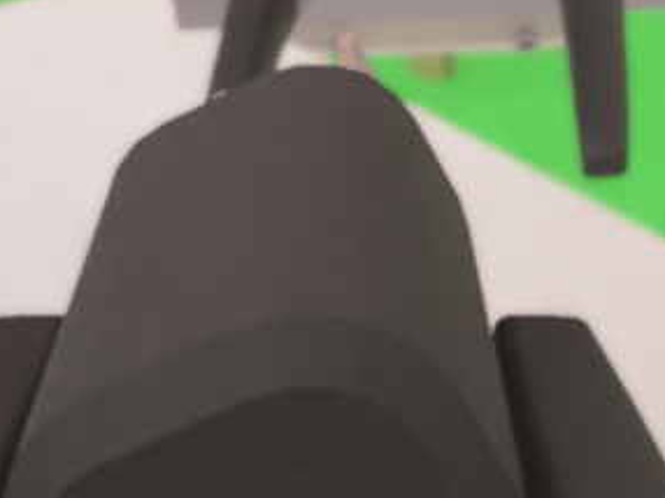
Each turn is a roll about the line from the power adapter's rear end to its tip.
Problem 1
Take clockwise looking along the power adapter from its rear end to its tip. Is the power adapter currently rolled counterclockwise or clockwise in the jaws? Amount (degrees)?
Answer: 27° counterclockwise

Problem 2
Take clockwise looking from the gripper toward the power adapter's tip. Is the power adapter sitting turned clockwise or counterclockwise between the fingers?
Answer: counterclockwise
